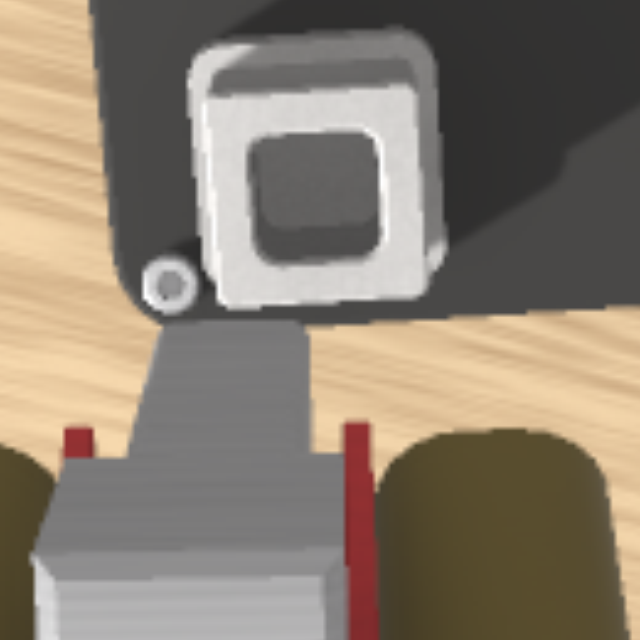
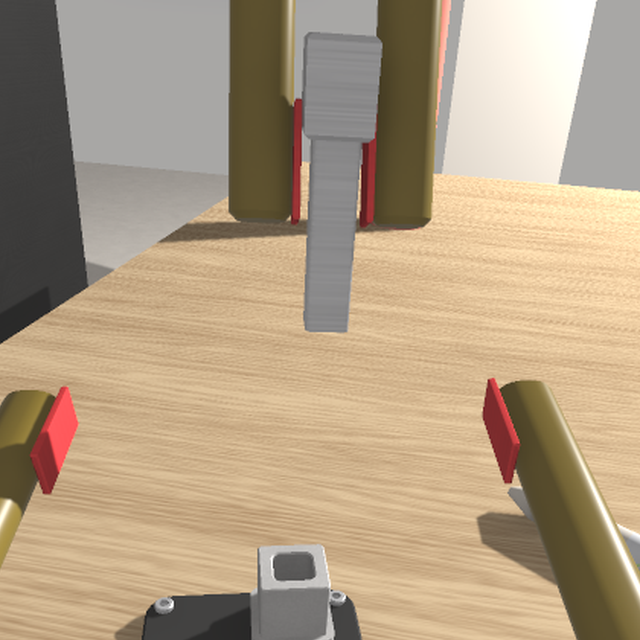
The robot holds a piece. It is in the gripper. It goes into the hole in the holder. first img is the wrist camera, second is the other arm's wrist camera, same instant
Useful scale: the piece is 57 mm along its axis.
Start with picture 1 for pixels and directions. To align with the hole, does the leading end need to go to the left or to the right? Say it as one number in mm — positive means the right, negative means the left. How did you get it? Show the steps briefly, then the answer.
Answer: Leading end at (234, 395), hole at (317, 196)
Gap along the axis ≈ 70.0 mm
Pushed straight in, it lands at (259, 206)
Its miss has a component of 57.9 px to the left
Scale that way ≈ 11.51 px/mm
Offset = 57.9 / 11.51 = 5.0 mm
So: 5.0
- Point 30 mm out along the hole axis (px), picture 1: (316, 262)
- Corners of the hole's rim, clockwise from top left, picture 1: (249, 137), (376, 129), (384, 255), (258, 263)
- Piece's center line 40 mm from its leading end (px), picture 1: (209, 585)
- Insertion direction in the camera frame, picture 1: [-0.03, -0.32, 0.95]
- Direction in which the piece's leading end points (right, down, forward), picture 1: [-0.03, -0.32, 0.95]
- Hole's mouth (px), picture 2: (293, 565)
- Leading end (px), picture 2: (325, 324)
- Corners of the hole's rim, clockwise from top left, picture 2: (272, 553), (311, 552), (315, 578), (274, 580)
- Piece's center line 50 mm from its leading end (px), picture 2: (339, 78)
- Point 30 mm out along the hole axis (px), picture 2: (297, 474)
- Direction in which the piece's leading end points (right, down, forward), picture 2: [-0.06, 0.87, 0.50]
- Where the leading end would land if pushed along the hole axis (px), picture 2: (311, 563)
